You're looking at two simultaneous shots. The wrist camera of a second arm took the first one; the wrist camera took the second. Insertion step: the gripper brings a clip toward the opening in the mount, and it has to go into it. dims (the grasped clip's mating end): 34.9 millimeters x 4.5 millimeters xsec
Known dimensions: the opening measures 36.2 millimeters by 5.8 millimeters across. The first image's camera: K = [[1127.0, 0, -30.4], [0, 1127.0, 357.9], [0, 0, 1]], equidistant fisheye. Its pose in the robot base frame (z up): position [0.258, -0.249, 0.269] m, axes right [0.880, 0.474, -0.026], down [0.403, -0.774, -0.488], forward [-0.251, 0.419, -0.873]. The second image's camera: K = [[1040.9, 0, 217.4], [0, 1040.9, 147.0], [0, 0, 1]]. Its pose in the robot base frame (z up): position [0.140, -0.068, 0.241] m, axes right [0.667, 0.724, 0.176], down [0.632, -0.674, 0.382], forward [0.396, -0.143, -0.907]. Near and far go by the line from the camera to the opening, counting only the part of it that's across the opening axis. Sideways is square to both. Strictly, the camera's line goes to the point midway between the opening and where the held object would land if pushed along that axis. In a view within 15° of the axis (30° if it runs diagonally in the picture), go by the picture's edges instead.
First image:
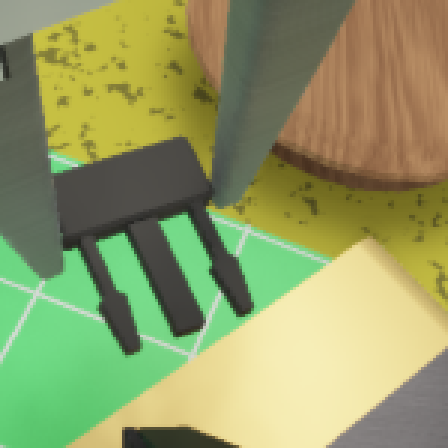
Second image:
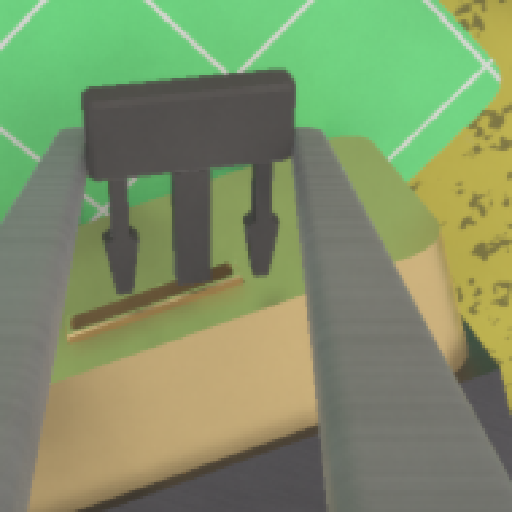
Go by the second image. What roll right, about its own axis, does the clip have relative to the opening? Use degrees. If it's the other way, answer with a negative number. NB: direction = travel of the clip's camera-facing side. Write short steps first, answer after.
Across its leading end, its midline runs from (115, 288) to (267, 268)
Matched to the opening, that would run from (115, 288) to (267, 268)
So it's rolled about 0°
Final answer: 0
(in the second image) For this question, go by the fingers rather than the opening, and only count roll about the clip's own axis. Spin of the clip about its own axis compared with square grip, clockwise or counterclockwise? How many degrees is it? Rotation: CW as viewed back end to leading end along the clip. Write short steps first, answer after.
Across its leading end, its midline runs from (115, 288) to (267, 268)
Square in the fingers, that would run from (115, 278) to (269, 278)
So it's rolled about 11° counterclockwise
Final answer: counterclockwise, 11°
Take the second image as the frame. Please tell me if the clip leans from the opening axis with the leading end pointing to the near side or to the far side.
far side
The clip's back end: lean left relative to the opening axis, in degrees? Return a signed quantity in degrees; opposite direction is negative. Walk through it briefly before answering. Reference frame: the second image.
Leading end at (192, 278)
30 mm back along its center line: (190, 154)
If it were straight, that would be at (147, 150)
The difference has a component of 38.1 px right
At about 5.29 px/mm, that's 38.1 / 5.29 = 7.2 mm
Its back end leans asin(7.2 / 30) = 14° that way, so its leading end points left
Final answer: -14
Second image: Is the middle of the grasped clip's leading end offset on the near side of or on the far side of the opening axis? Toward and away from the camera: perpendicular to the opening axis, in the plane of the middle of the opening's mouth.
near side
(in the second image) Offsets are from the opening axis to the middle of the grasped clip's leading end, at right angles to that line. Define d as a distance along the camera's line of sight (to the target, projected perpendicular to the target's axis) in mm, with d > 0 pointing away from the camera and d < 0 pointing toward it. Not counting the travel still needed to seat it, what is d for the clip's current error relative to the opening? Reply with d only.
-9.0
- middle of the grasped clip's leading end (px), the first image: (191, 331)
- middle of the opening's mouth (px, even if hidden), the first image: (170, 392)
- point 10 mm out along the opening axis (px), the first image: (142, 360)
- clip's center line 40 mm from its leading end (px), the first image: (118, 179)
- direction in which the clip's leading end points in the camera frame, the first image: [0.35, 0.88, -0.31]
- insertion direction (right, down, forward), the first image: [0.58, 0.70, -0.41]
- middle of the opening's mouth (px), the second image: (151, 296)
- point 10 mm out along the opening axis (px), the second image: (137, 257)
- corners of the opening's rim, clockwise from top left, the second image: (69, 317), (229, 261), (234, 274), (71, 331)
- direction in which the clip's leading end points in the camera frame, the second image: [0.00, 0.84, 0.54]
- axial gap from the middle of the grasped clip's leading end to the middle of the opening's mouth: 6.0 mm
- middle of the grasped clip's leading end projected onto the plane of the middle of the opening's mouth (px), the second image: (200, 301)
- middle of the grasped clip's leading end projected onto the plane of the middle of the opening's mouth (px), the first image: (209, 350)
